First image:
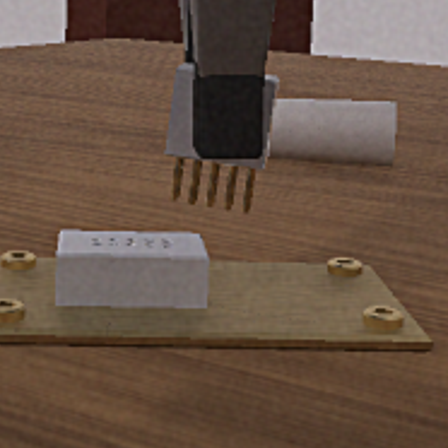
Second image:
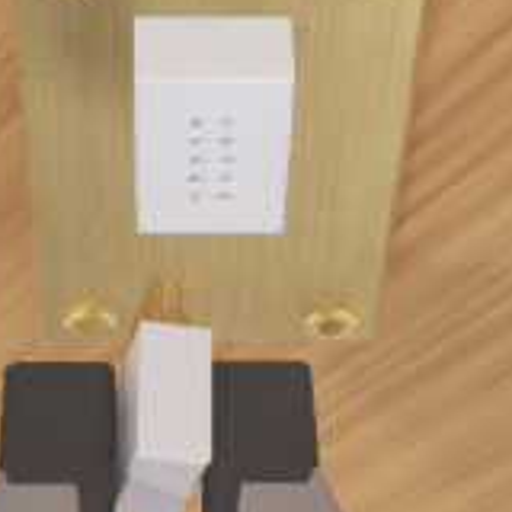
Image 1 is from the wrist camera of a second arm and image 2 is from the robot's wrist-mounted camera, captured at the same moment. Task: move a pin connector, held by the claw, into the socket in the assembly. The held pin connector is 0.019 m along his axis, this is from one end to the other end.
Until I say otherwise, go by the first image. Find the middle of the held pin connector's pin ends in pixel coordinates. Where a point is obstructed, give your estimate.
[210, 204]
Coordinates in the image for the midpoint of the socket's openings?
[131, 242]
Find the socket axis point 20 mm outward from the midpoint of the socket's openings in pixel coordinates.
[136, 105]
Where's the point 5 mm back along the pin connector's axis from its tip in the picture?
[215, 169]
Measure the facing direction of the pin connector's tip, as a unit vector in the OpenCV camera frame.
[-0.12, 0.98, 0.17]
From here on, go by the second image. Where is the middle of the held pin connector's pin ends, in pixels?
[160, 296]
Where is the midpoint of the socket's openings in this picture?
[212, 161]
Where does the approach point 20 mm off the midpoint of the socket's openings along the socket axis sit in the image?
[217, 352]
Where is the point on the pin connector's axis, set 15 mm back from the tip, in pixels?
[157, 450]
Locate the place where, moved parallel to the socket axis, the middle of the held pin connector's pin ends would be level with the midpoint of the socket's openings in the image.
[160, 235]
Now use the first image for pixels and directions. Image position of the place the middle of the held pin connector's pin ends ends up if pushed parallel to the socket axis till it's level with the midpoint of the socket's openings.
[208, 252]
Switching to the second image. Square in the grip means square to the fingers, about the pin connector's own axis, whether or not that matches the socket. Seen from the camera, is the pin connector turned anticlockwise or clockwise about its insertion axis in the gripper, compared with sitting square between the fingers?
Clockwise
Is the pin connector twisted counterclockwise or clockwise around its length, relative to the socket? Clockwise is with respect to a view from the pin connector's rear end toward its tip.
Clockwise
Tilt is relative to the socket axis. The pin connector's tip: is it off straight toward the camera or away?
Toward, by 5°.
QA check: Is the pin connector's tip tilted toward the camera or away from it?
The tip is tilted 5° toward the camera.
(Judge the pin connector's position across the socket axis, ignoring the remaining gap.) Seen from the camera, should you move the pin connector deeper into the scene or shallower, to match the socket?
Shallower
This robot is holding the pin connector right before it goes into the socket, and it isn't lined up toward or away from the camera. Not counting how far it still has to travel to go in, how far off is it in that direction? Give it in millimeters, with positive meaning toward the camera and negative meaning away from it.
-10.6 mm
